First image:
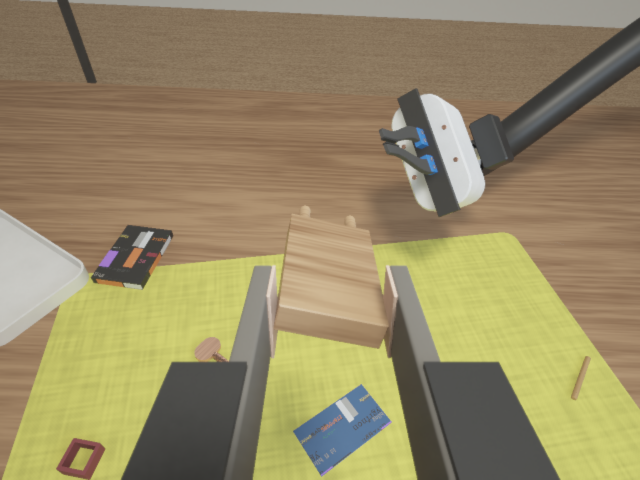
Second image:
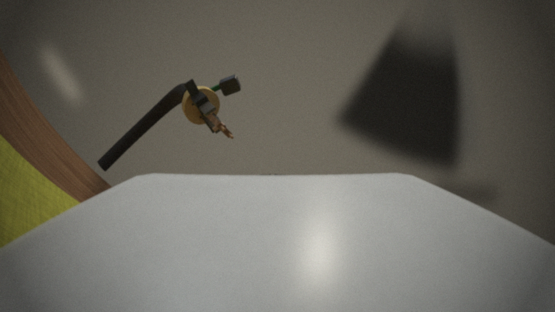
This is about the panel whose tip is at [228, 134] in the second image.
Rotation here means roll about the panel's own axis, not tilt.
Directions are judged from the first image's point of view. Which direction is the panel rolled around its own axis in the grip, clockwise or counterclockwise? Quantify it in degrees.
clockwise, 14 degrees
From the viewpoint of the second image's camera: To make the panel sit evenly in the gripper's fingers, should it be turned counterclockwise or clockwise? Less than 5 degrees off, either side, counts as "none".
clockwise
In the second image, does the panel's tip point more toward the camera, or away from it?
toward
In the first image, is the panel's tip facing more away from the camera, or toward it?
away
